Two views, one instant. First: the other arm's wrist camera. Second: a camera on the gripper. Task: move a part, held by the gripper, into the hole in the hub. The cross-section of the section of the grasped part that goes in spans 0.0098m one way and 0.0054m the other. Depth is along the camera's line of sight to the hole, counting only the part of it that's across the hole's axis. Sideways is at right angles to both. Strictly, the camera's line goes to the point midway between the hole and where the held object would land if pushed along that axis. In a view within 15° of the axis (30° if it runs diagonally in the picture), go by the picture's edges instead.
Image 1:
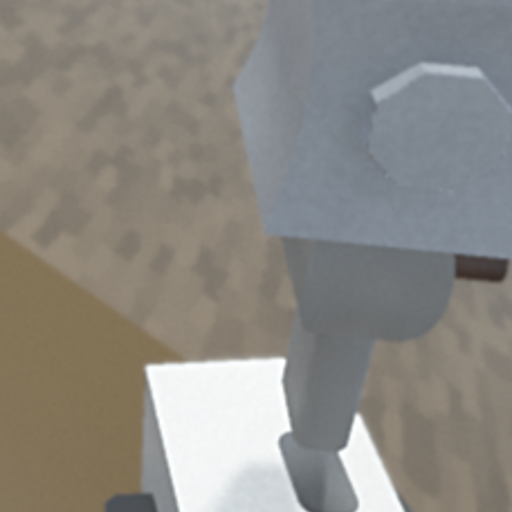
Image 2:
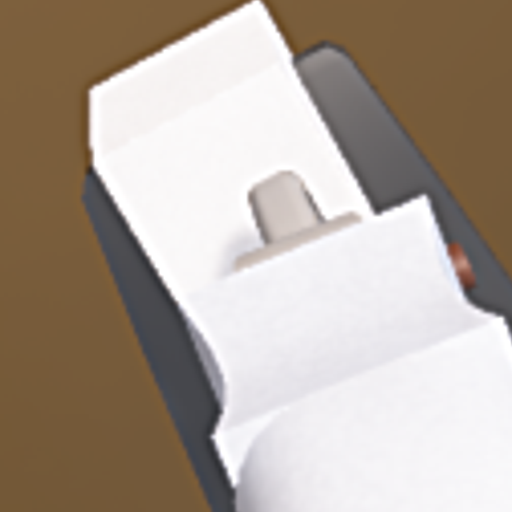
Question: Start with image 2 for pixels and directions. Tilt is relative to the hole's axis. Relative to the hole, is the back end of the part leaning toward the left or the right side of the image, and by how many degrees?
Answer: Toward the right side, 4 degrees
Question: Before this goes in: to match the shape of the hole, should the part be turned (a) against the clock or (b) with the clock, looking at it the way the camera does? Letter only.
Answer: a
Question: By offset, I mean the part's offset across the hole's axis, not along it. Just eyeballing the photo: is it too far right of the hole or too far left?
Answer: It's too far left.
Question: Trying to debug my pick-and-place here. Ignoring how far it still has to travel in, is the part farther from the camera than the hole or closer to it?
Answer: Closer
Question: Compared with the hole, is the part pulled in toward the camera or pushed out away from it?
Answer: Pulled in
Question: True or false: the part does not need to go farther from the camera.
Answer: False
